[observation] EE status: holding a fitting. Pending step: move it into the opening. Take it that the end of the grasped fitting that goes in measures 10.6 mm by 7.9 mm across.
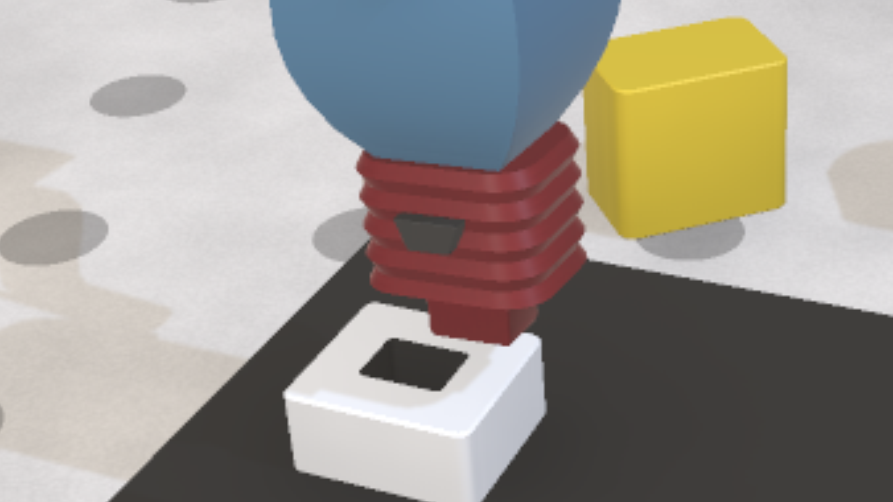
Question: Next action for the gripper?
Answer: Swing the fitting's top 6° nearer to the camera, pivoting on its bottom. Shift the fitting 8.8 mm to the left and 4.6 mm further from the camera. Then slide it straight in.
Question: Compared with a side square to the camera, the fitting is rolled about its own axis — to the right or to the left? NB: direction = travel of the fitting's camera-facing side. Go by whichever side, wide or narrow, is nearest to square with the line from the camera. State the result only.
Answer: Left
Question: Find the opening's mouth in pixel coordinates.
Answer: [414, 364]
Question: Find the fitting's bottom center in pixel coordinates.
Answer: [484, 326]
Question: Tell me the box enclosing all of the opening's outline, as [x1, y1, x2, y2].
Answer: [356, 336, 471, 392]
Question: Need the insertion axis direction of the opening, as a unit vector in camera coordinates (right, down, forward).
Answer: [0.04, 0.86, 0.50]
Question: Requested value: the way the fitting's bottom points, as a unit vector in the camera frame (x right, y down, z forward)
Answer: [0.06, 0.91, 0.40]
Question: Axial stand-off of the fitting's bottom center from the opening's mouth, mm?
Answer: 7.4 mm
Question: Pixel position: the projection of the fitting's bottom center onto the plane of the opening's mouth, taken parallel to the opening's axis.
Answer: [489, 378]
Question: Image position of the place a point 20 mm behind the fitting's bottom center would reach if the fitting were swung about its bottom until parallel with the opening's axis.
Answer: [471, 177]
